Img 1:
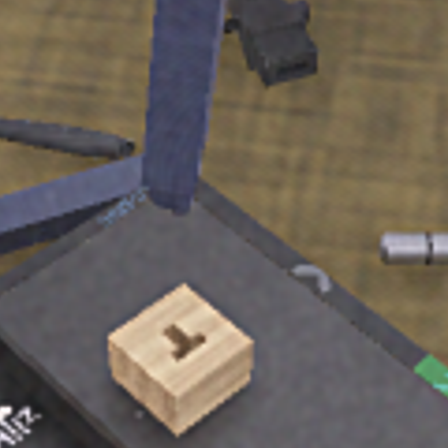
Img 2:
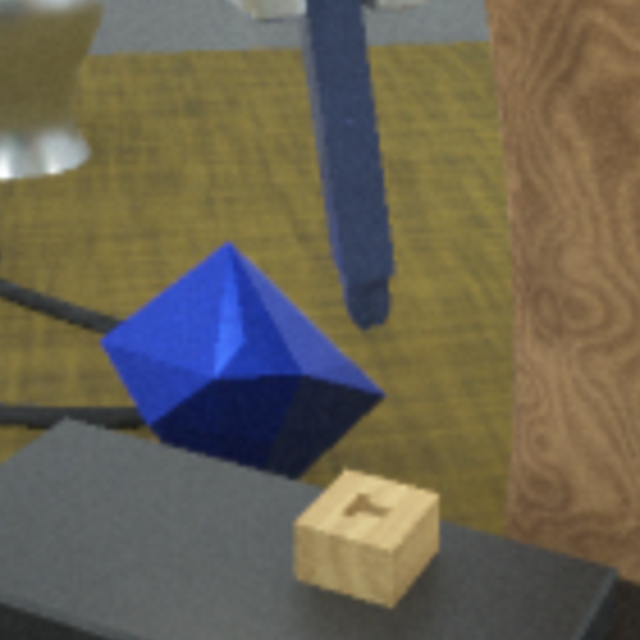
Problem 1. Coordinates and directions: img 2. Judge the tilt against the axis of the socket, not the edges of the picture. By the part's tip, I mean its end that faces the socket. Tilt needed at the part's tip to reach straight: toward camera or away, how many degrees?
Away, 2.5°
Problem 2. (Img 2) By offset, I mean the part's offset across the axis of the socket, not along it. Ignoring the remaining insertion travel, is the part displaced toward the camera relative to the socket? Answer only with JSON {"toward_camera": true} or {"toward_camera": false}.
{"toward_camera": false}
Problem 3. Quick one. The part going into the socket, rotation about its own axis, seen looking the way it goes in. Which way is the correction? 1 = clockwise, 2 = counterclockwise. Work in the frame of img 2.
1
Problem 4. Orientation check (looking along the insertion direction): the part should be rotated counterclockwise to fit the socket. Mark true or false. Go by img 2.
False
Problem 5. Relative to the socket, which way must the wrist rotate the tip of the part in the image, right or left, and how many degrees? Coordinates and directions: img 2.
Left, 6.8 degrees
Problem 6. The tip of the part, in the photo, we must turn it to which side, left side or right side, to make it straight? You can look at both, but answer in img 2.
left
